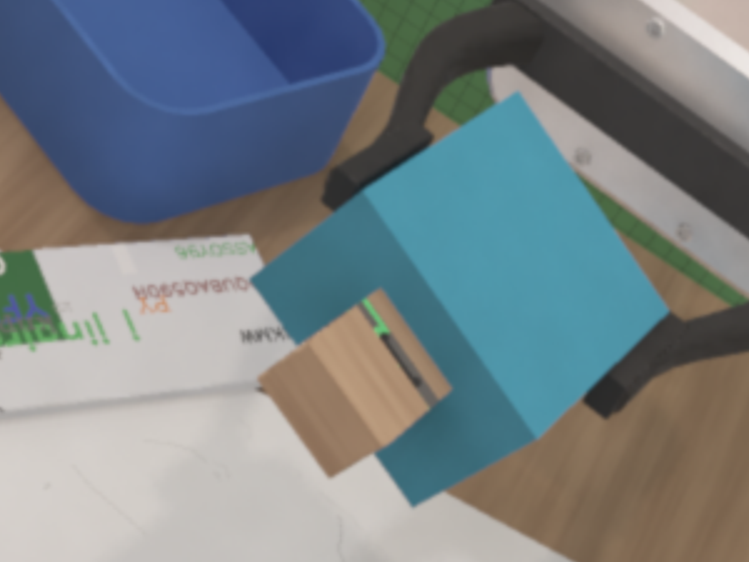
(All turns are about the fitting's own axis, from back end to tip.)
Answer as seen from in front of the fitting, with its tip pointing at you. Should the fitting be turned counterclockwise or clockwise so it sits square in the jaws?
counterclockwise
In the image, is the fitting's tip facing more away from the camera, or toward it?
toward
